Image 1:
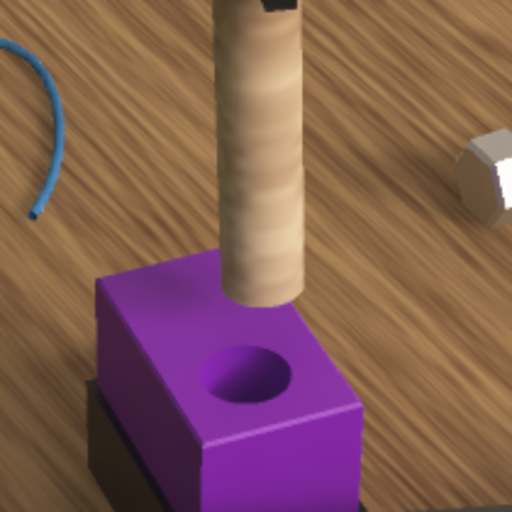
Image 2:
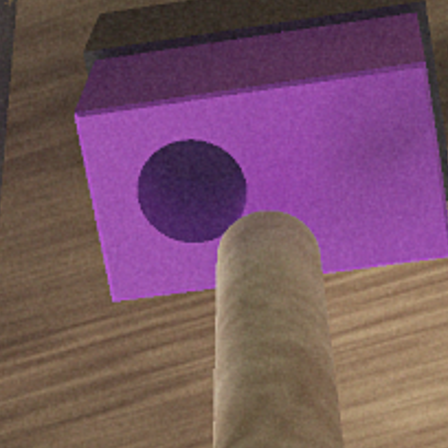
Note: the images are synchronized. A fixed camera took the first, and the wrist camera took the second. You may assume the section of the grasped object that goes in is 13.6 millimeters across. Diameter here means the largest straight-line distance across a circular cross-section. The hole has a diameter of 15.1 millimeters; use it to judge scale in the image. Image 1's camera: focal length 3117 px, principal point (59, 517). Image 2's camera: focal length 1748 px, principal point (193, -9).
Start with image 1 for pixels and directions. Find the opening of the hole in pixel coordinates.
(245, 374)
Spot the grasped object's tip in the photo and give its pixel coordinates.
(262, 283)
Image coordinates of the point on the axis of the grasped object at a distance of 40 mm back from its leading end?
(258, 71)
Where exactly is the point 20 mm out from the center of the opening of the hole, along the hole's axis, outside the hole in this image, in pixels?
(247, 276)
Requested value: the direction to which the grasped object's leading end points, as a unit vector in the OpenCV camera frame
[0.06, 0.77, 0.63]
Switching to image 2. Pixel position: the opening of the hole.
(192, 191)
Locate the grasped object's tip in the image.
(268, 258)
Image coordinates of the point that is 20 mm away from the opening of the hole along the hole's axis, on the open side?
(180, 252)
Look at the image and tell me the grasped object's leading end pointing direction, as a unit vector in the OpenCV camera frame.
[0.02, -0.25, 0.97]
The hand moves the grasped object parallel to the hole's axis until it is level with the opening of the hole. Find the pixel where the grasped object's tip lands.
(270, 229)
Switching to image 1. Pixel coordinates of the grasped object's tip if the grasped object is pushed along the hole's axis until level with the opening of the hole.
(261, 330)
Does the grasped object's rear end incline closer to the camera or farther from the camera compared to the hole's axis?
Farther
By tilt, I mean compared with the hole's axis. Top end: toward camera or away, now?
away
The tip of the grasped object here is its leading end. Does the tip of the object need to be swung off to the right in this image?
No.
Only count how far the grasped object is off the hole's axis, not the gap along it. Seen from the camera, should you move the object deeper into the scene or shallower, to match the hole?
Shallower
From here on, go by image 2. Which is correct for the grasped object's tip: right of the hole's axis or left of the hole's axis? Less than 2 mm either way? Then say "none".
Right
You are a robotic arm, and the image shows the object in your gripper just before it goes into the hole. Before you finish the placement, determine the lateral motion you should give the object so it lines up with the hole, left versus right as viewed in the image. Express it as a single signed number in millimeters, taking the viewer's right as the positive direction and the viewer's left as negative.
-11.3 mm
